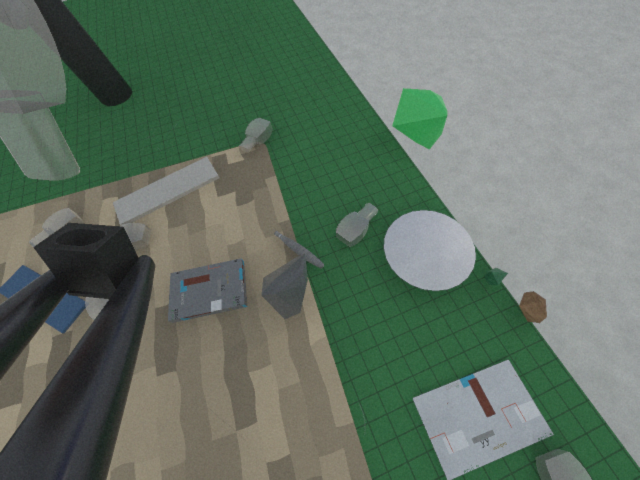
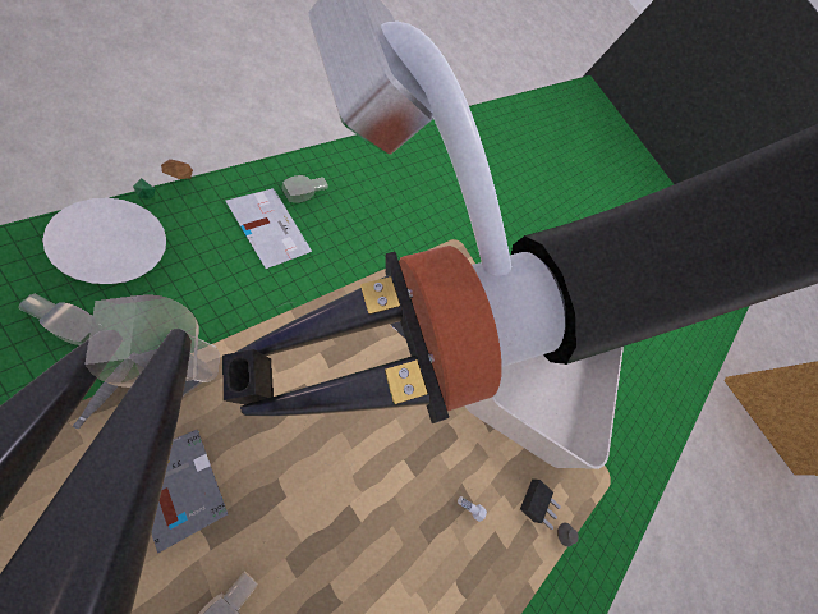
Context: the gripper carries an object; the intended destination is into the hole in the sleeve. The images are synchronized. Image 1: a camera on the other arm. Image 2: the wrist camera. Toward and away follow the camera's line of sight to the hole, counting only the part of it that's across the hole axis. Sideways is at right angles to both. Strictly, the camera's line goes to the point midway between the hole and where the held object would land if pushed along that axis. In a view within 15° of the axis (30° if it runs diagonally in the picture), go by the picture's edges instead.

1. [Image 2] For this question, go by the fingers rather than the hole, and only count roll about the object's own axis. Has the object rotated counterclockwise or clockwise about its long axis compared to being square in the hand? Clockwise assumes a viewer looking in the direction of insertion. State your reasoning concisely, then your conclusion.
Across its tip, its midline runs from [207, 381] to [209, 346]
Square in the fingers, that would run from [205, 381] to [211, 346]
So it's rolled about 7° counterclockwise
Final answer: Counterclockwise
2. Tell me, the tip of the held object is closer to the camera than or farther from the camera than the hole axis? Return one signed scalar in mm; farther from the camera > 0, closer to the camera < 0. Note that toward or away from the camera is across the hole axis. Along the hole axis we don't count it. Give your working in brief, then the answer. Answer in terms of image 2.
Image 2: tip at [208, 363], hole at [238, 374]
Image 1: tip at [54, 173], hole at [80, 235]
Let g be the gap along the axis, d the offset away from image 2's camera, and s the offset downward in image 2
s ≈ 0.1 mm
In image 2 it looks 11.7 mm out along the axis: 0.45 g + 0.89 d = 11.7
In image 1 it looks 19.1 mm out along the axis: 0.89 g + 0.07 d + 0.46 s = 19.1
Solving: g = 21.2 mm, d = 2.4 mm
Final answer: 2.4
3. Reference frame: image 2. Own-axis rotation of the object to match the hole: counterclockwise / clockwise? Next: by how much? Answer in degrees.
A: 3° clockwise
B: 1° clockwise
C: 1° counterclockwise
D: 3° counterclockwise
D
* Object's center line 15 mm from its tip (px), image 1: [23, 120]
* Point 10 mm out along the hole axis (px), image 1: [64, 209]
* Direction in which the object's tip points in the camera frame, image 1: [-0.01, 0.80, 0.60]
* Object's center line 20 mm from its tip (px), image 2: [178, 352]
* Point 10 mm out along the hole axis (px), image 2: [227, 370]
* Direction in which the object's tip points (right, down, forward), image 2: [0.01, 0.34, 0.94]
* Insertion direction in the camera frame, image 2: [0.01, 0.34, 0.94]
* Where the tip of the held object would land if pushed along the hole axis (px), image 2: [233, 372]
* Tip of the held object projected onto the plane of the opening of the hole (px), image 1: [88, 232]
